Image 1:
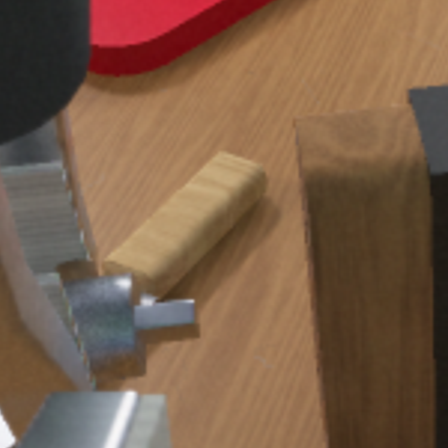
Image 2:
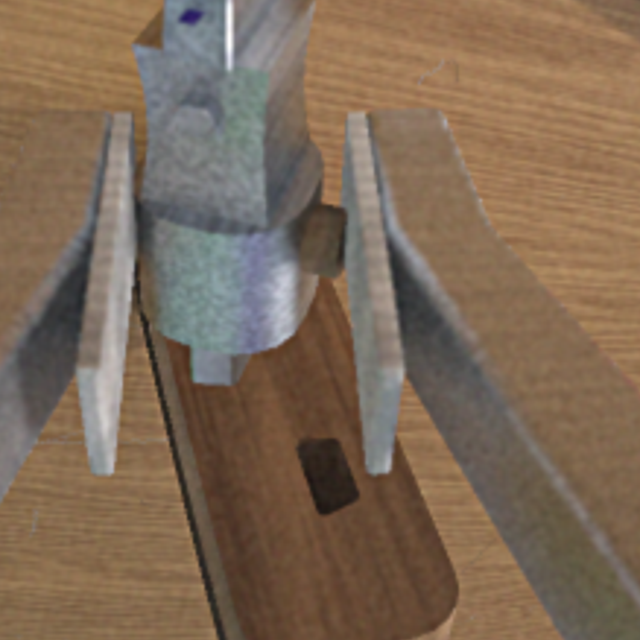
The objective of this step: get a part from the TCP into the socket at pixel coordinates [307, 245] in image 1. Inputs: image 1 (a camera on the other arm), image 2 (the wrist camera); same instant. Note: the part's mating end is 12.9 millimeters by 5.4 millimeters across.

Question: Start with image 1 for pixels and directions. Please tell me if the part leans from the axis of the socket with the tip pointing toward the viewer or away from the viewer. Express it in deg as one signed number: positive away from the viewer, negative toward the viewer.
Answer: -1
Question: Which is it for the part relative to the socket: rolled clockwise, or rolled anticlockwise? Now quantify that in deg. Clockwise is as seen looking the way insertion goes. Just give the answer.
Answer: 33 deg clockwise
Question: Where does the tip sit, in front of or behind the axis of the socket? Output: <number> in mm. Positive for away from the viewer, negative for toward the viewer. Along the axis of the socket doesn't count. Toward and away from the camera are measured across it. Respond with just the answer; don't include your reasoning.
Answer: -5.3
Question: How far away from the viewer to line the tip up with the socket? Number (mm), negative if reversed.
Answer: +5.3
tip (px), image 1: (196, 317)
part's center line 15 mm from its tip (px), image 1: (117, 327)
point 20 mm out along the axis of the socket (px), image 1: (205, 257)
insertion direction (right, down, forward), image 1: [0.98, -0.11, 0.15]
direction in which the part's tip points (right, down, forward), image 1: [0.99, -0.11, 0.13]
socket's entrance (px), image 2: (327, 472)
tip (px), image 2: (230, 351)
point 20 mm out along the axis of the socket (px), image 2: (333, 378)
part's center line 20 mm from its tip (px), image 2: (229, 230)
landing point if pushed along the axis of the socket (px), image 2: (234, 461)
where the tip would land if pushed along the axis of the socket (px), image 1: (315, 303)
